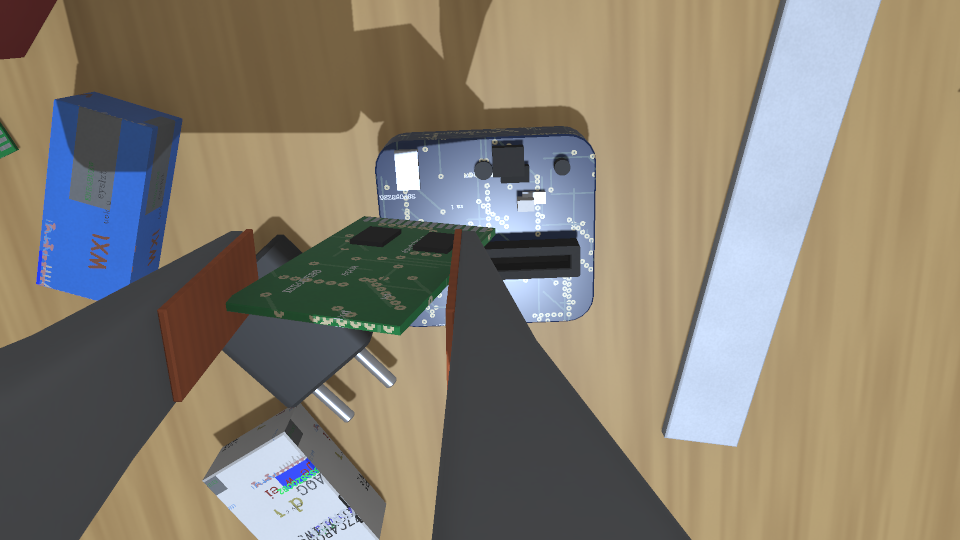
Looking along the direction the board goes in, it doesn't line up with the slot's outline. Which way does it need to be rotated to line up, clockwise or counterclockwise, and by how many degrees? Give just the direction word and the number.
counterclockwise 2
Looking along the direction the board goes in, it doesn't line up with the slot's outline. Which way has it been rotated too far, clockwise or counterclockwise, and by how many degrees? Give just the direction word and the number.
clockwise 2
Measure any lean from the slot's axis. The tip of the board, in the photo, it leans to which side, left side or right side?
right
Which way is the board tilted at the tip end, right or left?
Right
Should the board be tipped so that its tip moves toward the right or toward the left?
Its tip should move toward the left.
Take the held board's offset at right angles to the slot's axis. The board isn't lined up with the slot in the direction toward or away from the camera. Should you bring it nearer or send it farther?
Farther
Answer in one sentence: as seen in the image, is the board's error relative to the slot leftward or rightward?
Its error is leftward.
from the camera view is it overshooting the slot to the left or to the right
to the left
